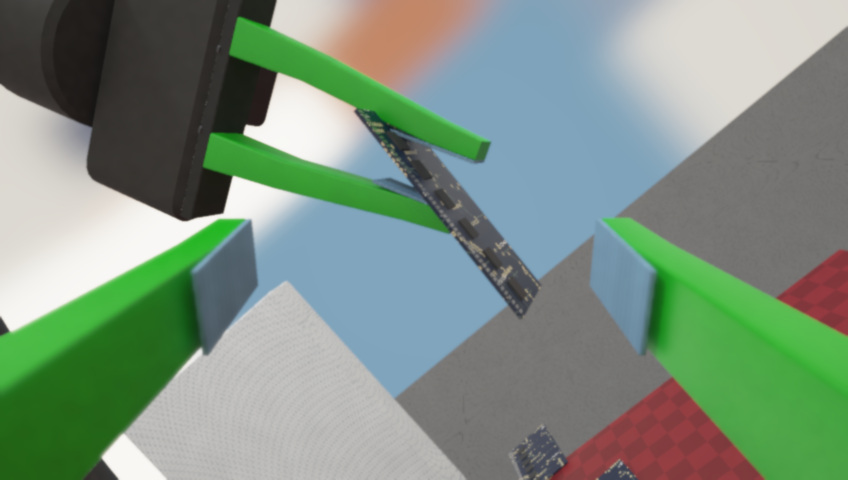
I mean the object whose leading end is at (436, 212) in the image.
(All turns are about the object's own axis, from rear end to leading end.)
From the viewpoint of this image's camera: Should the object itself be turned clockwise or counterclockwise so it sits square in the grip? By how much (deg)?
Counterclockwise, 30 degrees
